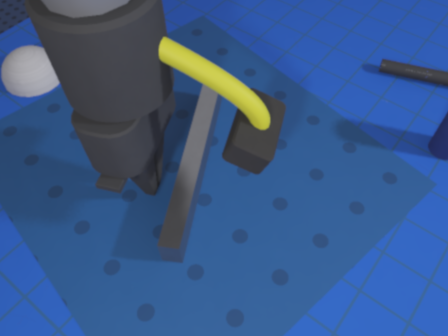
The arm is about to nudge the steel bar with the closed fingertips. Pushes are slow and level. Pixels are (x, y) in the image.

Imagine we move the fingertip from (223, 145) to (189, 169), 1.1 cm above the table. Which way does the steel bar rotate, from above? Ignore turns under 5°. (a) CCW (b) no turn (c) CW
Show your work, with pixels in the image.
In the image, it goes mostly left.
The center of mass is at (194, 160).
The push's line passes through the center of mass.
Pushing left, through the center of mass, slides it with almost no turn.
Answer: b
